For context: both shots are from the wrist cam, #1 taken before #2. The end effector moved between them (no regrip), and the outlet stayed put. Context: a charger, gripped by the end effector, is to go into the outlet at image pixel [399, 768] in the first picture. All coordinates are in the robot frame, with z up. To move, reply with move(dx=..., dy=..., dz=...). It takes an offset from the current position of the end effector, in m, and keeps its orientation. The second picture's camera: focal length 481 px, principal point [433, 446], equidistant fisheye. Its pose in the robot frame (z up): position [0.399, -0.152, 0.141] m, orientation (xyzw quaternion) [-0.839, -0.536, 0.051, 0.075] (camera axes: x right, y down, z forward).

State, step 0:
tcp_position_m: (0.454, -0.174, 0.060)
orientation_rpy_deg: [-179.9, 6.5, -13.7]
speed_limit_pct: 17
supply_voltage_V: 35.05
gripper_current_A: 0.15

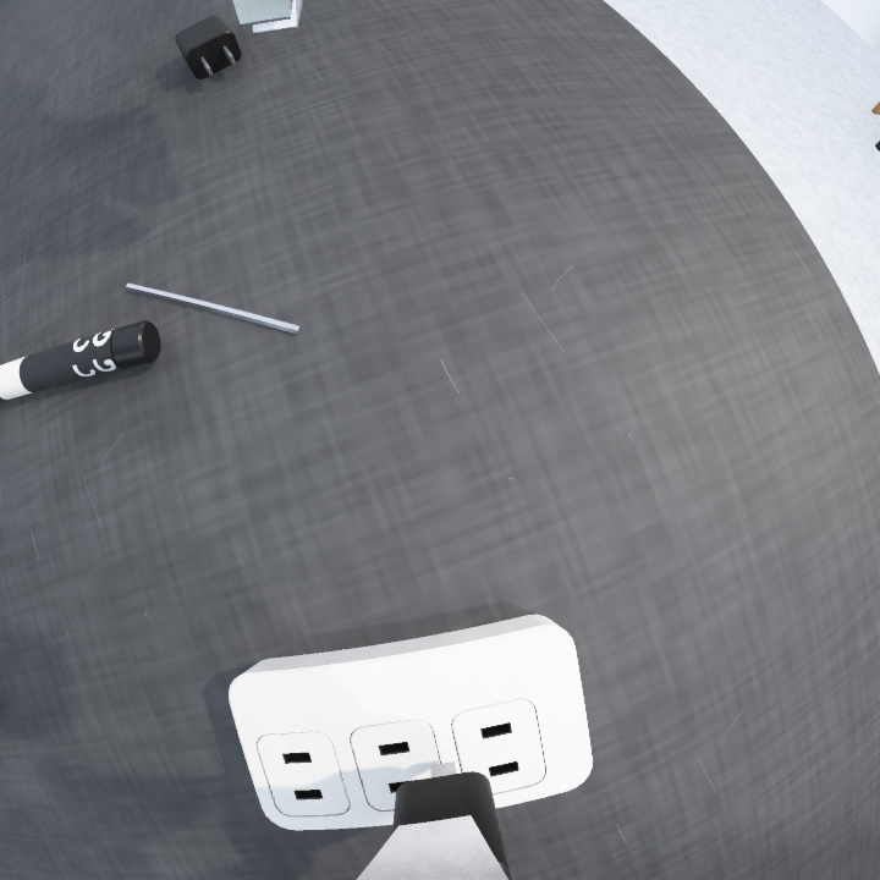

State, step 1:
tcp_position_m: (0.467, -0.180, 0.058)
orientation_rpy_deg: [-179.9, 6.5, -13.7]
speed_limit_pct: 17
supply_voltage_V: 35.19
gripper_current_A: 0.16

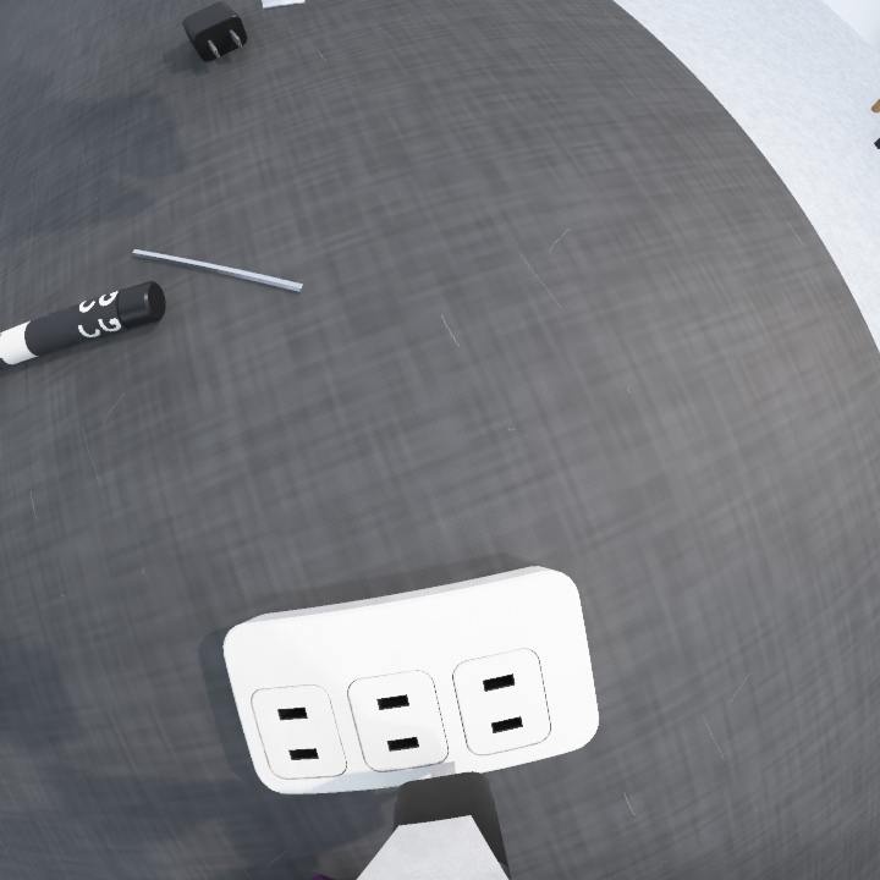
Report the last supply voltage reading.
35.19 V
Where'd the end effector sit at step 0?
(0.454, -0.174, 0.060)
